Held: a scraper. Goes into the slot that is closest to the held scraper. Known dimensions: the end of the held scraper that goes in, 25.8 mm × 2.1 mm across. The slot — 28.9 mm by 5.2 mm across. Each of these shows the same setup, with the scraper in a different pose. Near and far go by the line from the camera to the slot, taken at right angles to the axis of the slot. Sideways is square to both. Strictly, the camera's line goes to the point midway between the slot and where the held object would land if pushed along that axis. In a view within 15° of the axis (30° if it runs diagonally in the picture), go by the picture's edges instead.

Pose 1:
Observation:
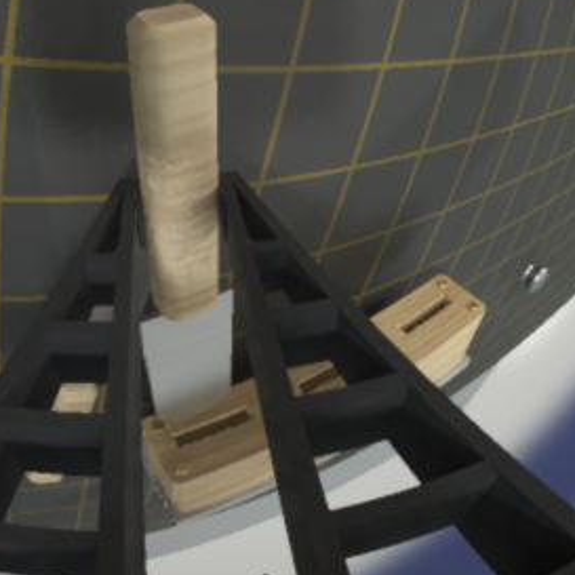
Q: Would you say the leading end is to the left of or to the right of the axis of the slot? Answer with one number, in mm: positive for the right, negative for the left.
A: -6.3

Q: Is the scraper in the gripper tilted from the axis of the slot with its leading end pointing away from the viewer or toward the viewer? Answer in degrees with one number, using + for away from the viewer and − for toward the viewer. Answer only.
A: 0

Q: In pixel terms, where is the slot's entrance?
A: [212, 427]

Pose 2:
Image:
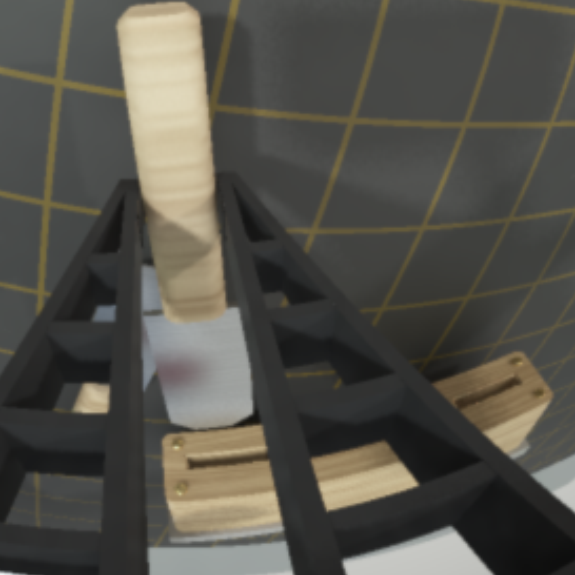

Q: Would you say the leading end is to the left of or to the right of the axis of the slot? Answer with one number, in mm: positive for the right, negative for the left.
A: -4.4

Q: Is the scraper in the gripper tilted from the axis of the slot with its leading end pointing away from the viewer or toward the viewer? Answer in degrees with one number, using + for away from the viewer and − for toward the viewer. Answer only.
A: 0

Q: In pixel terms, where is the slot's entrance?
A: [228, 458]

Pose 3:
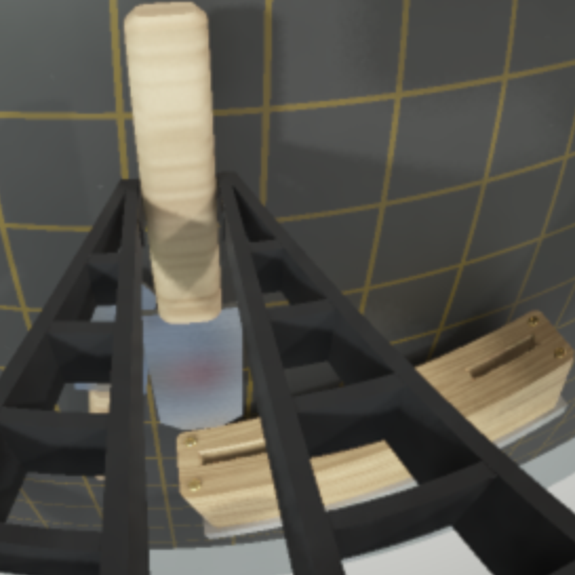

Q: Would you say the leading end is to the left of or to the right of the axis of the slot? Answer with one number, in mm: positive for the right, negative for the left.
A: -6.7

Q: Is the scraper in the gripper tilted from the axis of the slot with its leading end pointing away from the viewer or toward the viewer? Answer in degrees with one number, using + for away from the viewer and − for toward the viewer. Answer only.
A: 5

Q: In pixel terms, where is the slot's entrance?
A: [239, 451]

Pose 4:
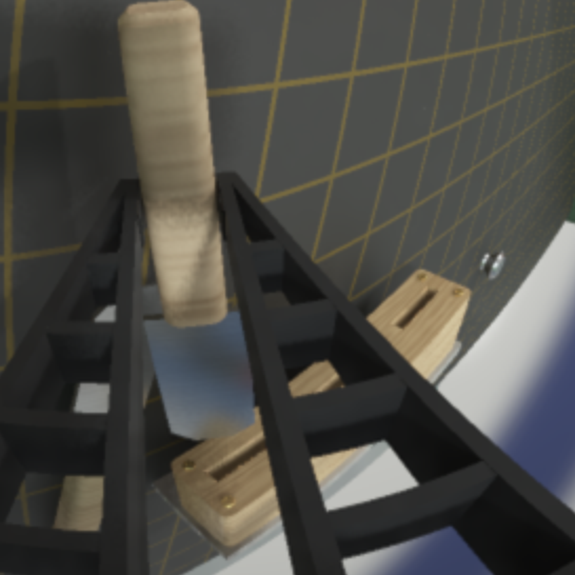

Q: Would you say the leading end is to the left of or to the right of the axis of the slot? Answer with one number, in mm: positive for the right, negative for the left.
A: -9.4

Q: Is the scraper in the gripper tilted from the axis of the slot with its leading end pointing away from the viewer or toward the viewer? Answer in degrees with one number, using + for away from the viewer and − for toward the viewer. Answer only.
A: -2

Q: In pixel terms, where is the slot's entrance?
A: [244, 454]

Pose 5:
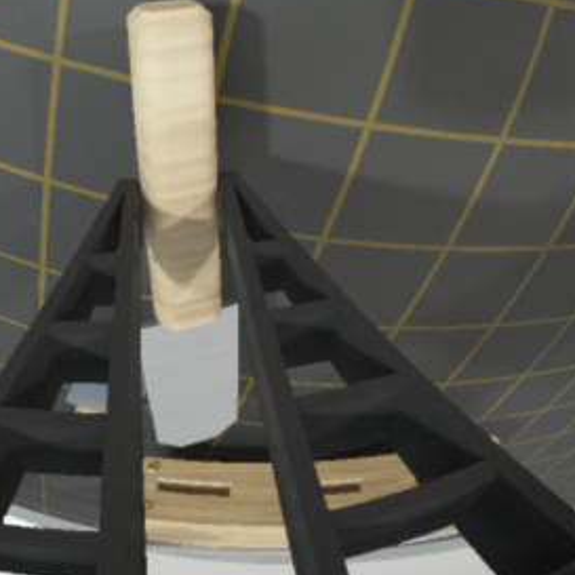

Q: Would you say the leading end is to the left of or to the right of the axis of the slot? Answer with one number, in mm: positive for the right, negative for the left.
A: 4.4

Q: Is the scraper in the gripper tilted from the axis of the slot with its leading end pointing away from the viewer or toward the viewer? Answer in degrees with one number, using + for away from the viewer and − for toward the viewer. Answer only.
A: -5

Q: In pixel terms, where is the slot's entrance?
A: [193, 488]

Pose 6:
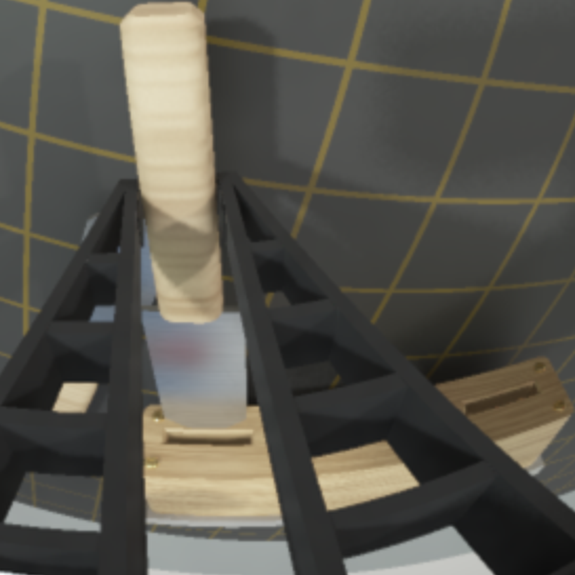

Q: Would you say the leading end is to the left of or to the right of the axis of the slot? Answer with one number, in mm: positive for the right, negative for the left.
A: 0.0

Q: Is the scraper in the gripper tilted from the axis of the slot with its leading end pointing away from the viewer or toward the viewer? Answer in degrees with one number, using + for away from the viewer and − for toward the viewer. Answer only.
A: 0

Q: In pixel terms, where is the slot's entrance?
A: [208, 437]

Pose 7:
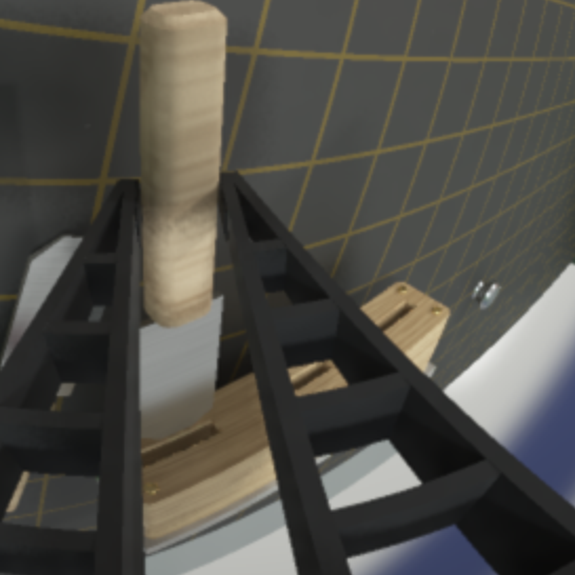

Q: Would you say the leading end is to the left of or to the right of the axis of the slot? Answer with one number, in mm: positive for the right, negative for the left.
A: -1.1

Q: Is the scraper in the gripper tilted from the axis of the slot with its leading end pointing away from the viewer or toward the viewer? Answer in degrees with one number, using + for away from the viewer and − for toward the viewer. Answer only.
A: 0

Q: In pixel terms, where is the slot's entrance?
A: [179, 443]

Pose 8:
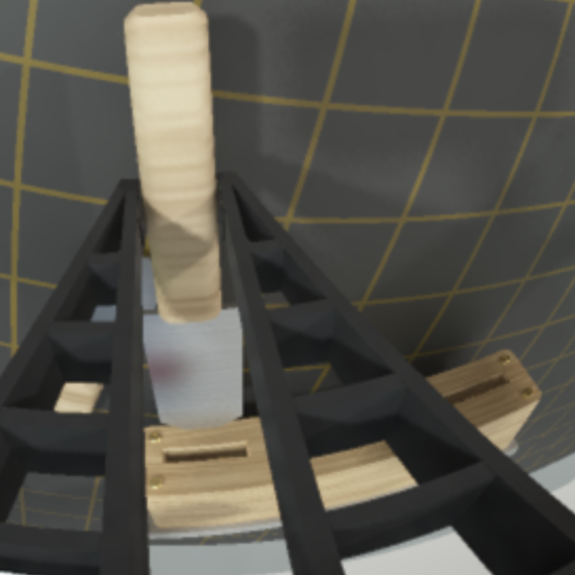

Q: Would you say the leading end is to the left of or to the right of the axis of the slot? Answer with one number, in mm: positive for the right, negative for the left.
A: 0.0

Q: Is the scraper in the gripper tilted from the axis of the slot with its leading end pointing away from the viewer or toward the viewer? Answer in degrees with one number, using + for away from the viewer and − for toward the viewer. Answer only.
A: 0

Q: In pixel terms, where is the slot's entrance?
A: [205, 453]
